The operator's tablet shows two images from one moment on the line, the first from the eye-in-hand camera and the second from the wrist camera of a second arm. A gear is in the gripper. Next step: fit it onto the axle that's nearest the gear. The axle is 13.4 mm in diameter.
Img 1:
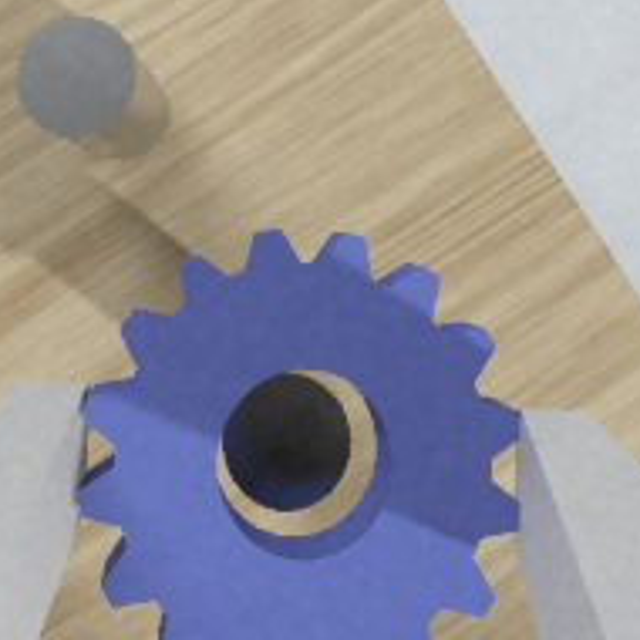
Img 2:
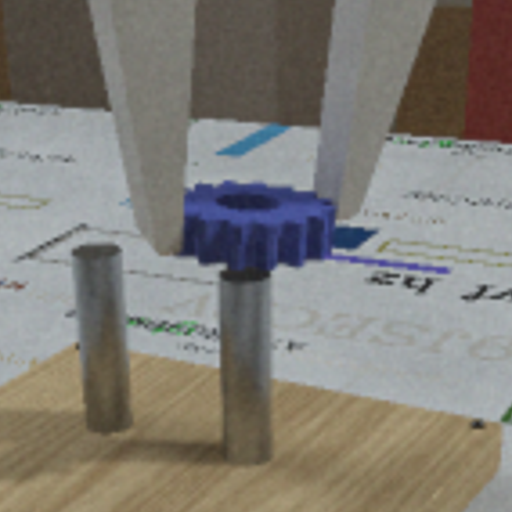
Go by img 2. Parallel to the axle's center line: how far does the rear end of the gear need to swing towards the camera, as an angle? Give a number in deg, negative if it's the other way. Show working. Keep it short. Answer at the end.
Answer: If it were straight, the gear would be seen about 72° from end-on
It's seen about 74° from end-on
Its rear end leans 74 - 72 = 2° further from the camera, so its leading end points nearer to the camera
So: 2
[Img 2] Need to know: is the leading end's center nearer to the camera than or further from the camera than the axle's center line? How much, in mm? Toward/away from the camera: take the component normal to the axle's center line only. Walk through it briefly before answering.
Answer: Leading end at x=246, y=245, axle at x=244, y=274
Gap along the axis ≈ 6.9 mm
Pushed straight on, it lands at x=246, y=273
Its miss has a component of 1.0 px further from the camera
Scale that way ≈ 1.35 px/mm
Offset = 1.0 / 1.35 = 0.7 mm
So: further, 0.7 mm
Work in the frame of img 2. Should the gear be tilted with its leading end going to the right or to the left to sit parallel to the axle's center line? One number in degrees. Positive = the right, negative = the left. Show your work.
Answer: Leading end at x=246, y=245
10 mm back along its center line: x=248, y=203
If it were straight, that would be at x=245, y=203
The difference has a component of 3.1 px to the right
At about 4.2 px/mm, that's 3.1 / 4.2 = 0.7 mm
Its rear end leans asin(0.7 / 10) = 4° that way, so its leading end points to the left
So: 4
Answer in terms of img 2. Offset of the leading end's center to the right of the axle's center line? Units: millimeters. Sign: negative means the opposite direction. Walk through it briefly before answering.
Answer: Leading end at x=246, y=245, axle at x=244, y=274
Gap along the axis ≈ 6.9 mm
Pushed straight on, it lands at x=246, y=273
Its miss has a component of 2.0 px to the right
Scale that way ≈ 4.09 px/mm
Offset = 2.0 / 4.09 = 0.5 mm
So: 0.5
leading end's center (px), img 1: x=294, y=446
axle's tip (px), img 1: x=286, y=441
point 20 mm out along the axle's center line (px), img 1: x=287, y=472
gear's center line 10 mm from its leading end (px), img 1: x=304, y=462
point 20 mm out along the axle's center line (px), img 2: x=243, y=191
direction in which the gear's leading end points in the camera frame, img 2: [-0.03, 0.86, 0.51]
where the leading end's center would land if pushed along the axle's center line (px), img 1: x=294, y=436
